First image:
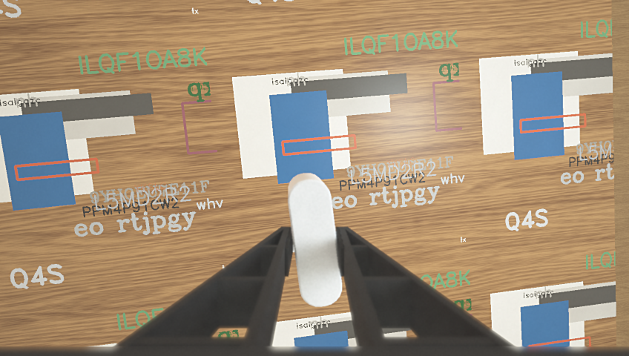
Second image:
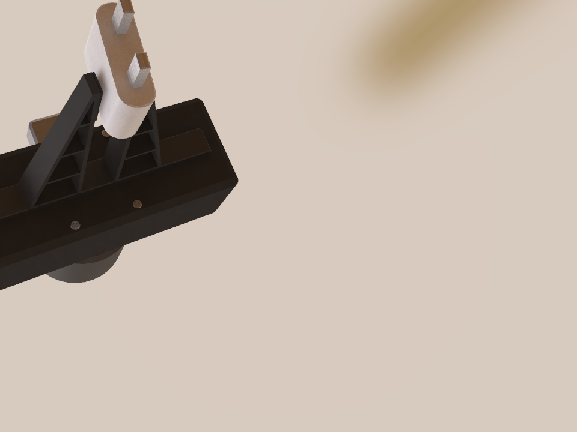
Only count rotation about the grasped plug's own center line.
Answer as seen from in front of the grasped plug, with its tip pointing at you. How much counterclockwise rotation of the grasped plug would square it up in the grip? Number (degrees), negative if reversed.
7
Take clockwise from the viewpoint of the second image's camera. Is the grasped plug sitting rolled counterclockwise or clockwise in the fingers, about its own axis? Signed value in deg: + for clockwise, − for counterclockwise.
7
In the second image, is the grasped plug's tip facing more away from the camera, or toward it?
toward
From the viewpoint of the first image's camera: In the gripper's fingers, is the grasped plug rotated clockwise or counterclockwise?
counterclockwise
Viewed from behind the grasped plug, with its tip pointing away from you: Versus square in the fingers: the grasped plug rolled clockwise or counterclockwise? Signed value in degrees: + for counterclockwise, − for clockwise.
7
